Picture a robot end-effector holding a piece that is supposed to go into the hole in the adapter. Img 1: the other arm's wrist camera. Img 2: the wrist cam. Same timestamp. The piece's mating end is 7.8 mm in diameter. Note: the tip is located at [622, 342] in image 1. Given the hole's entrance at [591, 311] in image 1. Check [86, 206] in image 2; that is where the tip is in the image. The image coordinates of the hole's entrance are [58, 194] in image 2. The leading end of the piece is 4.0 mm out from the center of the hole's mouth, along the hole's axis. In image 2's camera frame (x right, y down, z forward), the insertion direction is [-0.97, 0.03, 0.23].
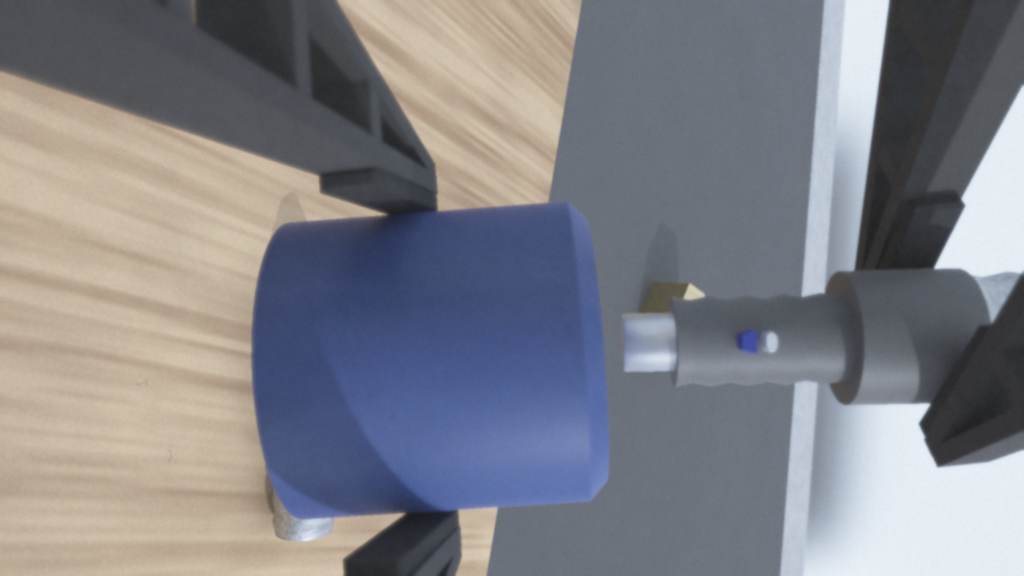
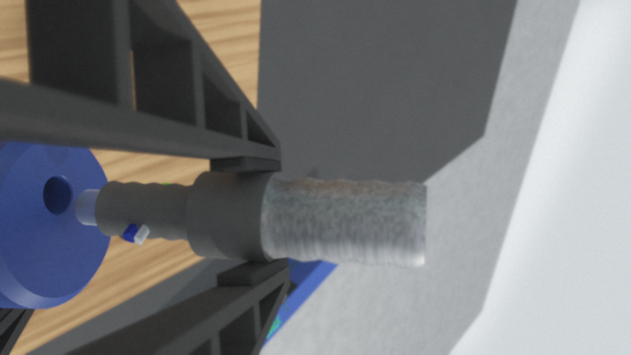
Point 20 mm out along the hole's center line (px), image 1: [741, 301]
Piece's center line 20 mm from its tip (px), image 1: [774, 339]
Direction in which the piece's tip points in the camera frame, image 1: [-1.00, 0.03, 0.08]
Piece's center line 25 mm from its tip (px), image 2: [190, 212]
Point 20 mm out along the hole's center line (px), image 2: [142, 192]
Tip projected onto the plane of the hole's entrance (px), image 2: [70, 207]
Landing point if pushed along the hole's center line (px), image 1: [592, 344]
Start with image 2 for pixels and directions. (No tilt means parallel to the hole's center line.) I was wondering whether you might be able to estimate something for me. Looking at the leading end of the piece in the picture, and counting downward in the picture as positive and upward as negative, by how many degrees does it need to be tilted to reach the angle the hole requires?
+4°
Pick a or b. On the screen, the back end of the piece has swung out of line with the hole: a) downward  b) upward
a
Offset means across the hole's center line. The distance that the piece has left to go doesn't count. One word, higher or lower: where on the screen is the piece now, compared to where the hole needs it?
lower
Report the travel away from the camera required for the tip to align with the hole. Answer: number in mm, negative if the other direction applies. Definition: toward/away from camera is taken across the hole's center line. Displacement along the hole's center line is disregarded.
-3.7
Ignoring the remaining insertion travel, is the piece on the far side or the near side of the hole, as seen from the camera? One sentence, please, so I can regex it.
It is on the far side.
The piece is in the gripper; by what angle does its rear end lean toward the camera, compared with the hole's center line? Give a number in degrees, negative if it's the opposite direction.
0
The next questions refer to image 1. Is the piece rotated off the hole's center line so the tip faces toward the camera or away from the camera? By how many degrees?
2° away
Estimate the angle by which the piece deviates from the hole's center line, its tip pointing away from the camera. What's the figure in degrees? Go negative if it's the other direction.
2
